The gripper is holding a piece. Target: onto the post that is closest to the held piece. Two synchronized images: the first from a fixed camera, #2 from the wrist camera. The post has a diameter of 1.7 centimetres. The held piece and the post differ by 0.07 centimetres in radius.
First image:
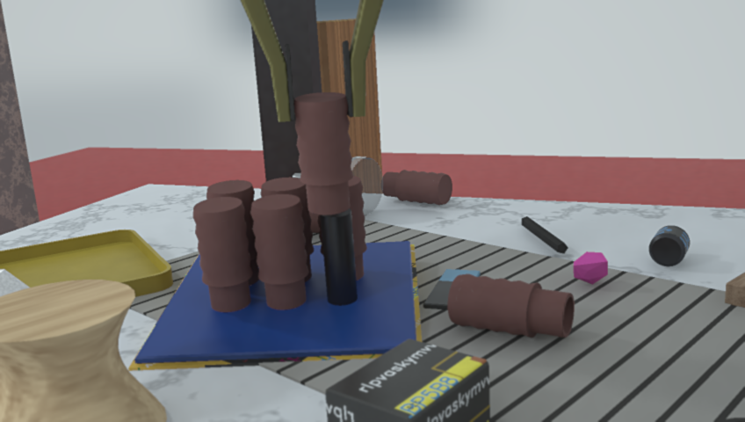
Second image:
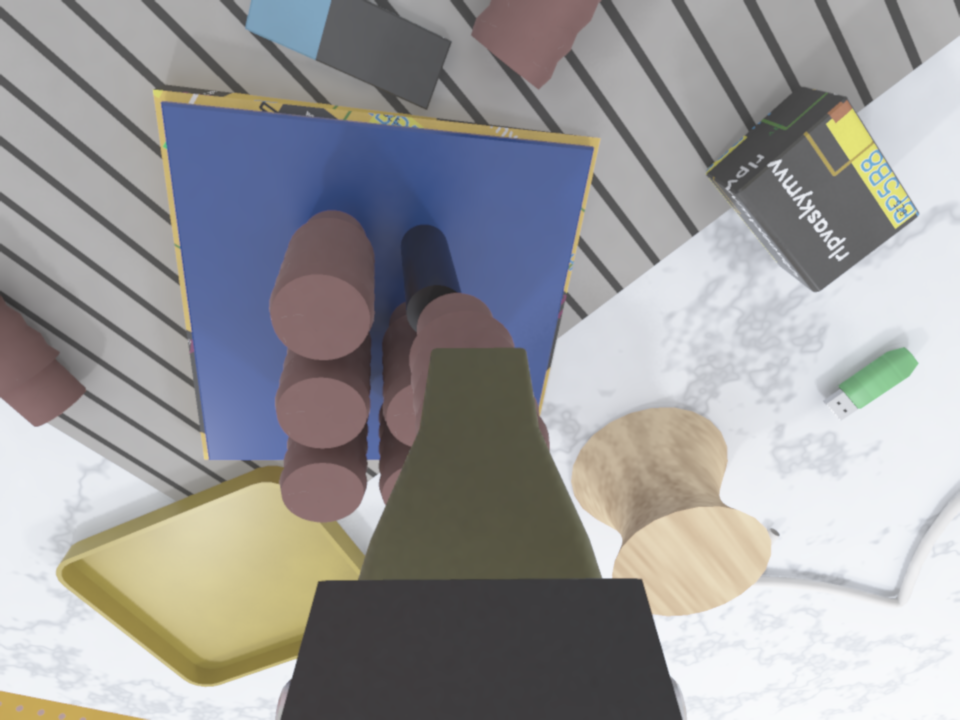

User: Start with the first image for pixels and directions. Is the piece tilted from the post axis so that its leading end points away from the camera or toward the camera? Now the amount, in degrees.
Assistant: 0.0°
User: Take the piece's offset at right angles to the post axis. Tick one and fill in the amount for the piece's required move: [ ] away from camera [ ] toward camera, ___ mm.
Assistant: Away from camera, 5 mm
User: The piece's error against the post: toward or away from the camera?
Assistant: Toward
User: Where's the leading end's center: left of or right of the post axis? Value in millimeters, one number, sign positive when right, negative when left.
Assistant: -3
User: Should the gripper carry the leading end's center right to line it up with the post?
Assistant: yes
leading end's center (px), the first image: (329, 208)
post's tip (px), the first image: (335, 211)
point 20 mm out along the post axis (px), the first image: (332, 176)
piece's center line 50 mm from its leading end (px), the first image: (321, 115)
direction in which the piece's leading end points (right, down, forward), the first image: [0.06, 0.94, 0.33]
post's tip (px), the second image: (436, 312)
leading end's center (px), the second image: (455, 327)
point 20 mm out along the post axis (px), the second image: (442, 347)
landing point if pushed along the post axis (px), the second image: (454, 321)
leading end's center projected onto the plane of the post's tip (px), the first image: (329, 215)
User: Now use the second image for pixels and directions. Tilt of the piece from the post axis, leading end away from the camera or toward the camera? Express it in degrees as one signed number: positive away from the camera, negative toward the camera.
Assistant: 0.0
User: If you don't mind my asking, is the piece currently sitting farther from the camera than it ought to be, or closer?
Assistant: farther
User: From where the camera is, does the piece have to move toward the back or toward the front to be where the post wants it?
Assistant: front
